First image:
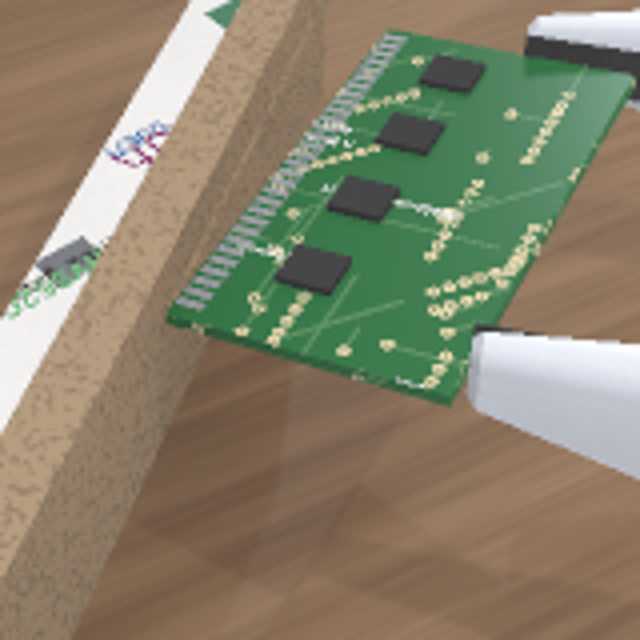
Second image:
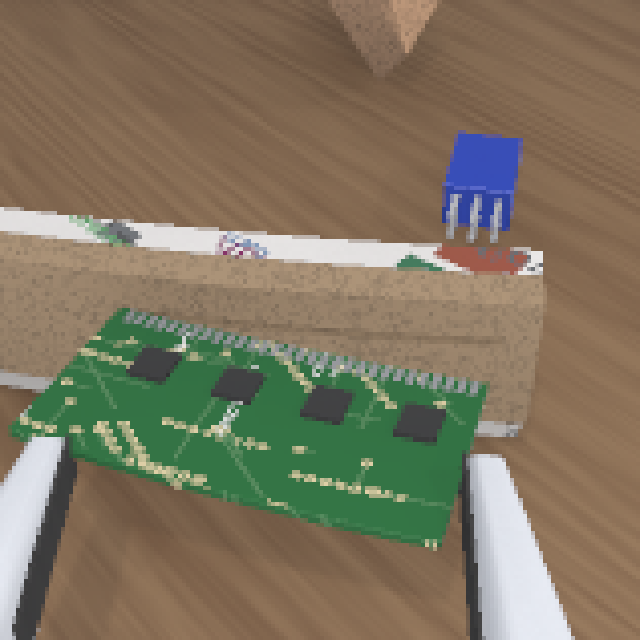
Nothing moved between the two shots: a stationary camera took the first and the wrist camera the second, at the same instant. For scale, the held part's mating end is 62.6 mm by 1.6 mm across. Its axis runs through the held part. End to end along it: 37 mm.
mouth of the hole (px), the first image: [248, 149]
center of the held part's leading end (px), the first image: [286, 162]
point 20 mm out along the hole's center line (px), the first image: [394, 183]
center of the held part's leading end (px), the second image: [296, 350]
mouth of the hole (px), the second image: [311, 331]
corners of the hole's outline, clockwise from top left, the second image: [131, 308], [498, 338], [497, 347], [133, 317]
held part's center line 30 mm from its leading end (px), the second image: [228, 463]
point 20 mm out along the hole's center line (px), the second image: [294, 418]
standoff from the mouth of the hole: 5.8 mm
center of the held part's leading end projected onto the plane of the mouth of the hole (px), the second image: [301, 326]
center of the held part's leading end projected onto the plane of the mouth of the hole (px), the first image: [244, 152]

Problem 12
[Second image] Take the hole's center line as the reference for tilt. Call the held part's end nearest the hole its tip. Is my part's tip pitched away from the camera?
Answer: Yes.

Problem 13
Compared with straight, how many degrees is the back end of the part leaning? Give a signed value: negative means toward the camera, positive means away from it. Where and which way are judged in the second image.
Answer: -8°

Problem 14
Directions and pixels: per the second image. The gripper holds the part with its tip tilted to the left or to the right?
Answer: The tip is tilted to the right.

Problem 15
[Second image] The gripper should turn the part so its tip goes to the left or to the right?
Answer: So the tip goes to the left.

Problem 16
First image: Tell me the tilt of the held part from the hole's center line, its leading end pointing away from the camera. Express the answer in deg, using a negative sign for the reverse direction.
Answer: 14
